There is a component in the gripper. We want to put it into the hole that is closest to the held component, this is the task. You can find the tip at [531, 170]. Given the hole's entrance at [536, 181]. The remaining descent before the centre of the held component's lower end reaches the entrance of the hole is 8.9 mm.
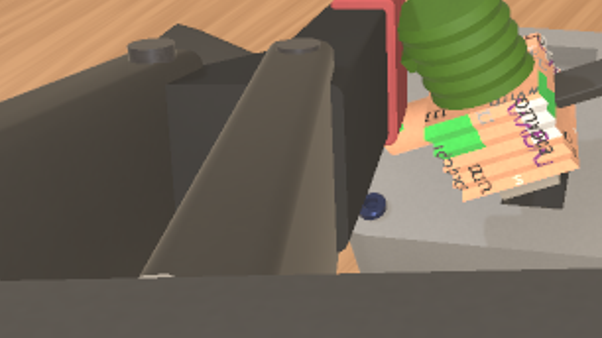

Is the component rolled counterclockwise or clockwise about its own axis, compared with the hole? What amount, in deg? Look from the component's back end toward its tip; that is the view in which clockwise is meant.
counterclockwise, 11.4°
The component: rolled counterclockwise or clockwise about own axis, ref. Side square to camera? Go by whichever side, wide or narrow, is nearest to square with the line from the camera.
clockwise
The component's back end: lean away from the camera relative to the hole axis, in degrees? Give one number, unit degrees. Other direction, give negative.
7.8
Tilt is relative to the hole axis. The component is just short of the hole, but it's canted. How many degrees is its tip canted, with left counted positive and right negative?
-16.8°
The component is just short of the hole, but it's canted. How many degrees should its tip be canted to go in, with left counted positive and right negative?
+16.8°
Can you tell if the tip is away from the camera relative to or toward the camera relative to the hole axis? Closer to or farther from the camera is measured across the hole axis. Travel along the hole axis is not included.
toward
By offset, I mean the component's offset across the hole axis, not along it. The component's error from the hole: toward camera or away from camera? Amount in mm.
Toward camera, 5 mm.
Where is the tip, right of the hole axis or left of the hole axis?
left
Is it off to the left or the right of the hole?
left
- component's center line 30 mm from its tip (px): [460, 37]
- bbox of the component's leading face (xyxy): [504, 143, 559, 199]
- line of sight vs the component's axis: 48.6°
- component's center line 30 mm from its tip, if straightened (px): [519, 41]
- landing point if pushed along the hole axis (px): [534, 202]
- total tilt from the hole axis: 18.5°
